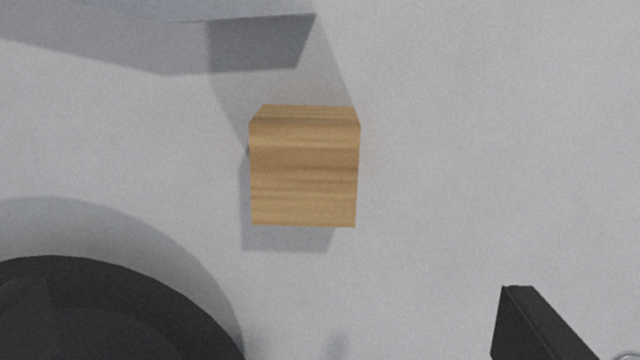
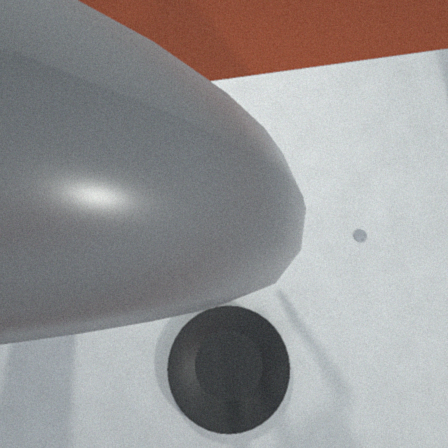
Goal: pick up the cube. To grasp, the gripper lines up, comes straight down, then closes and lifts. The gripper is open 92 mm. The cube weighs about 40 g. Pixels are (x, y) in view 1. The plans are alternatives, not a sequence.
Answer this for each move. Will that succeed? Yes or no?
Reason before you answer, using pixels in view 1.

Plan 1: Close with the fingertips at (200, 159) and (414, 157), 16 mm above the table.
Way in: clear.
The fingers overlap it by 25 mm from their tips.
Width at the pads: 40 mm
Once gripped, the pads press on it head-on.
Weight: about 40 g
Center of mass: (306, 161), 1 mm horizontally from the middle of where it's gripped
The pads can hold that.
Answer: Yes

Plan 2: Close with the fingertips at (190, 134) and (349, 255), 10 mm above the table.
Way in: clear.
The fingers overlap it by 31 mm from their tips.
They meet a corner or a slope.
That's too steep for friction to hold.
Answer: No

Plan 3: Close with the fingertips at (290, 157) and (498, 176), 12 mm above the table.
Way in: a finger hits the cube at (281, 198).
Answer: No

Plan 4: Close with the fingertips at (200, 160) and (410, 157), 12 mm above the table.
Way in: clear.
The fingers overlap it by 28 mm from their tips.
Width at the pads: 40 mm
Once gripped, the pads press on it head-on.
Weight: about 40 g
Center of mass: (306, 161), 1 mm horizontally from the middle of where it's gripped
The pads can hold that.
Answer: Yes

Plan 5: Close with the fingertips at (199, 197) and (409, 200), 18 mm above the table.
Way in: clear.
The fingers overlap it by 23 mm from their tips.
Width at the pads: 40 mm
Once gripped, the pads press on it head-on.
Weight: about 40 g
Center of mass: (306, 161), 17 mm horizontally from the middle of where it's gripped
The pads can hold that.
Answer: Yes

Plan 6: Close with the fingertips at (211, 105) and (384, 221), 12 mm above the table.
Way in: clear.
The fingers overlap it by 28 mm from their tips.
Width at the pads: 54 mm
Once gripped, the pads press on it about 10° from head-on.
Weight: about 40 g
Center of mass: (306, 161), 6 mm horizontally from the middle of where it's gripped
The pads can hold that.
Answer: Yes

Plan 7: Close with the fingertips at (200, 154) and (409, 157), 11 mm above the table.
Way in: clear.
The fingers overlap it by 29 mm from their tips.
Width at the pads: 40 mm
Once gripped, the pads press on it head-on.
Weight: about 40 g
Center of mass: (306, 161), 1 mm horizontally from the middle of where it's gripped
The pads can hold that.
Answer: Yes

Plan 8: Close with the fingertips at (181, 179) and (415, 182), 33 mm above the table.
Way in: clear.
The fingers overlap it by 7 mm from their tips.
Width at the pads: 40 mm
Once gripped, the pads press on it head-on.
Weight: about 40 g
Center of mass: (306, 161), 4 mm horizontally from the middle of where it's gripped
The pads can hold that.
Answer: Yes
